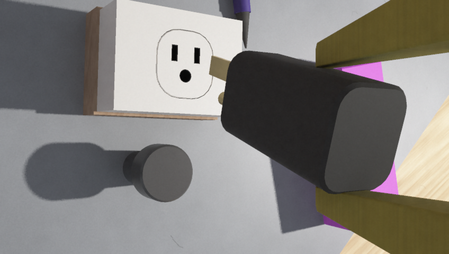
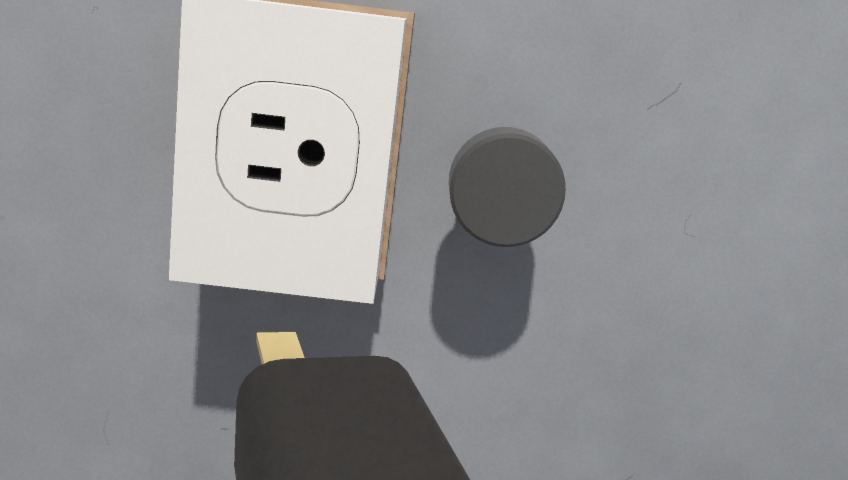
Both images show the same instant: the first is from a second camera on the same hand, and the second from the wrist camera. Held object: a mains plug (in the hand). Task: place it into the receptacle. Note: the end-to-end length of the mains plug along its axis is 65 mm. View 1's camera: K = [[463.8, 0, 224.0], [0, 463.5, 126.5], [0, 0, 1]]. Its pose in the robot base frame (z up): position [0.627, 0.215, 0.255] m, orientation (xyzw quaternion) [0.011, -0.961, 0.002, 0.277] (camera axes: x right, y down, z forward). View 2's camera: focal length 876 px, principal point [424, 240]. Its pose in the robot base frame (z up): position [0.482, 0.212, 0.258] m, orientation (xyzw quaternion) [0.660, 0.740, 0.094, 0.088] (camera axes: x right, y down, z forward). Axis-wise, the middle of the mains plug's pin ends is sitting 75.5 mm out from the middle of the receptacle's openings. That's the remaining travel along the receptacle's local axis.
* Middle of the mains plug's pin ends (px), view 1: [225, 81]
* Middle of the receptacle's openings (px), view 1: [185, 64]
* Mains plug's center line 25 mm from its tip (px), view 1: [266, 98]
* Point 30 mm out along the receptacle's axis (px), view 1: [216, 56]
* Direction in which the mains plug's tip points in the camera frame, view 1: [-0.48, -0.29, 0.83]
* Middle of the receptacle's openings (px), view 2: [287, 150]
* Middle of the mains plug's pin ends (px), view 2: [304, 369]
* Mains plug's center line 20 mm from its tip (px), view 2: [325, 429]
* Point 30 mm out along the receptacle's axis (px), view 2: [264, 172]
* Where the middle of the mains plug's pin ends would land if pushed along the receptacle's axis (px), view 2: [346, 249]
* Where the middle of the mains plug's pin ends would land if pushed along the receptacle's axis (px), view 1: [141, 94]
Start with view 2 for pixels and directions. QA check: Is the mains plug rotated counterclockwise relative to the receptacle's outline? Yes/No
Yes
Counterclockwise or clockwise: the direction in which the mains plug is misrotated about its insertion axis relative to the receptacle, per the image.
counterclockwise
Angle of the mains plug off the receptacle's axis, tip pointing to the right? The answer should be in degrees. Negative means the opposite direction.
-16.3
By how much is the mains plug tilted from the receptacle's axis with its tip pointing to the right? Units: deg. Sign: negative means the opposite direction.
-16.3
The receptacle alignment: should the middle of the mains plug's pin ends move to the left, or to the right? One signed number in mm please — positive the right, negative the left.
-13.8
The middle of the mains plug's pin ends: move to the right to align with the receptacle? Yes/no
No
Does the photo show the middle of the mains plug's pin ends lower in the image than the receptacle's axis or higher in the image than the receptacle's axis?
Lower
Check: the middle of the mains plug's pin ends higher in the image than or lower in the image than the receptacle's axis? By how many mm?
25.1 mm lower
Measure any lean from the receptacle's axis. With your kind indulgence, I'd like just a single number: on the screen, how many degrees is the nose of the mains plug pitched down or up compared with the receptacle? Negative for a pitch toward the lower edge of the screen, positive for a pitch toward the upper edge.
+3.6°
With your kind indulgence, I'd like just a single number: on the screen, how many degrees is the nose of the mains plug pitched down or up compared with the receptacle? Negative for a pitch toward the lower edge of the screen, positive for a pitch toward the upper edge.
+3.6°
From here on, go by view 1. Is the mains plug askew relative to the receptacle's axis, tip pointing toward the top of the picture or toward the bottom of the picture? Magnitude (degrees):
15.5° up
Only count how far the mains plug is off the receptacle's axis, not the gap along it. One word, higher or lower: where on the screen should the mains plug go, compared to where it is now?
higher
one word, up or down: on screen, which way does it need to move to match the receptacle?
up
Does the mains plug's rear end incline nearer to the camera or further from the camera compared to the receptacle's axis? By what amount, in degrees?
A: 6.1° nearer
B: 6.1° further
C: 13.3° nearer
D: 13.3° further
A
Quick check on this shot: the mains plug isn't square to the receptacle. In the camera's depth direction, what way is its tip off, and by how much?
Away from the camera, 6.1°
